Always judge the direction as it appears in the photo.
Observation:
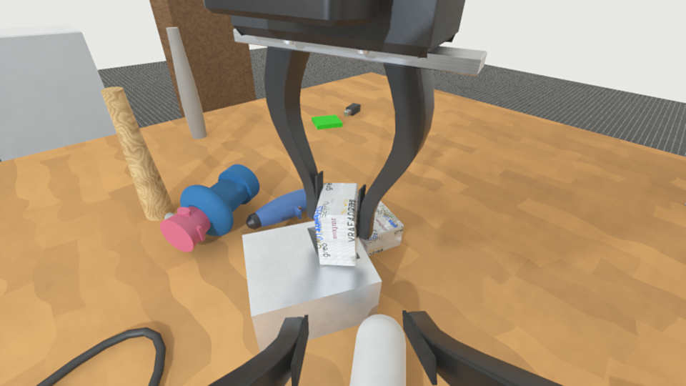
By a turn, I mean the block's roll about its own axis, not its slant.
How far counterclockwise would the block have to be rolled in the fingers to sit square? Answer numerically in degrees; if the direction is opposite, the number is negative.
-22
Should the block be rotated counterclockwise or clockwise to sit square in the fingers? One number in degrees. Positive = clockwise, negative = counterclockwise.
+22
